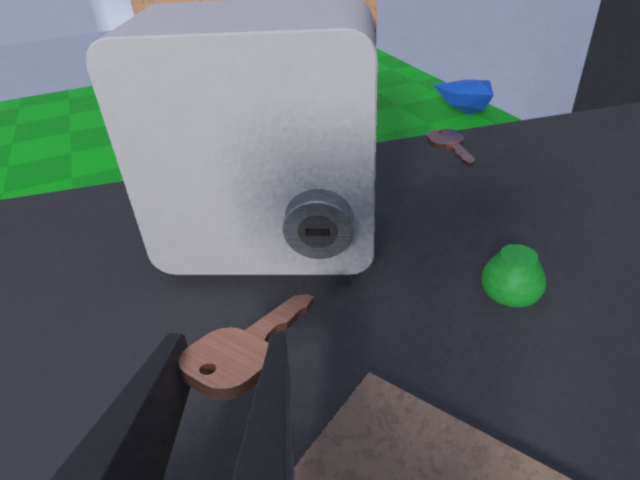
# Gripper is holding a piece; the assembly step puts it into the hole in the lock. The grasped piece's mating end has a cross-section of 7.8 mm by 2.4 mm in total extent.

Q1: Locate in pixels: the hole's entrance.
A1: (317, 232)
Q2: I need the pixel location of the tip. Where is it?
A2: (310, 299)
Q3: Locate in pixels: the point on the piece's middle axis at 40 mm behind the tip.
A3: (207, 375)
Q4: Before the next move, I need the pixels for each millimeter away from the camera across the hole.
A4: 2.4
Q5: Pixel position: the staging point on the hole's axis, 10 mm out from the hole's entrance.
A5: (315, 250)
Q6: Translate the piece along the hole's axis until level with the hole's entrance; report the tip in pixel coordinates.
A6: (317, 235)
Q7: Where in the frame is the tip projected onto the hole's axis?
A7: (311, 295)
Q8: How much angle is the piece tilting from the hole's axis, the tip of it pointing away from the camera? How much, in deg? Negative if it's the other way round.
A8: 6.8
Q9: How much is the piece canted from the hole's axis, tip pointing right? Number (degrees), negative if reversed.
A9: 33.4
